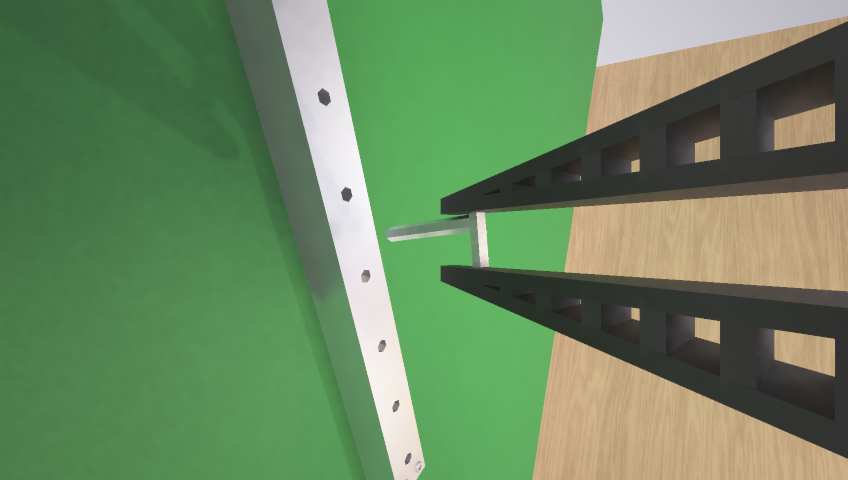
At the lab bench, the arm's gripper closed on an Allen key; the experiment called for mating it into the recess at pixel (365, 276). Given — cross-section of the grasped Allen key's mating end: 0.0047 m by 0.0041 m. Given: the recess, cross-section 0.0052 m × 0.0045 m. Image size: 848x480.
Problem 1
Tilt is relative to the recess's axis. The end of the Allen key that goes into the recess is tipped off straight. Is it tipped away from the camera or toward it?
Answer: away

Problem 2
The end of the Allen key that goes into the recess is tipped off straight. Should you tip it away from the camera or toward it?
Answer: toward

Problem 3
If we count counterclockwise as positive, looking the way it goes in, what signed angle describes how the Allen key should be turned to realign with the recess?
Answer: 21°

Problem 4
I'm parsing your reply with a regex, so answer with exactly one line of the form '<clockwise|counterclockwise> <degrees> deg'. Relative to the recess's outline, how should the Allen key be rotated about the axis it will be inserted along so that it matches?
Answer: counterclockwise 21 deg

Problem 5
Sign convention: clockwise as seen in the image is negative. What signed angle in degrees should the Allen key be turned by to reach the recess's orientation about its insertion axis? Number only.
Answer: 21

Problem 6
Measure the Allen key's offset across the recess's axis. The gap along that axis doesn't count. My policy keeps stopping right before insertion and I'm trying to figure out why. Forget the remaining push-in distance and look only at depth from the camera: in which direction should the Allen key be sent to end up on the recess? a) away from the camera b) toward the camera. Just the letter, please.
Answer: a

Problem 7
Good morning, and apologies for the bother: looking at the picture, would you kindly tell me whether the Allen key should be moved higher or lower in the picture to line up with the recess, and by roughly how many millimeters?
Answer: Lower, by 15.0 mm

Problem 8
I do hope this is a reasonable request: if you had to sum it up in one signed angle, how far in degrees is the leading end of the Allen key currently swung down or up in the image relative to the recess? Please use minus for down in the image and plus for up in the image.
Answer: -7°
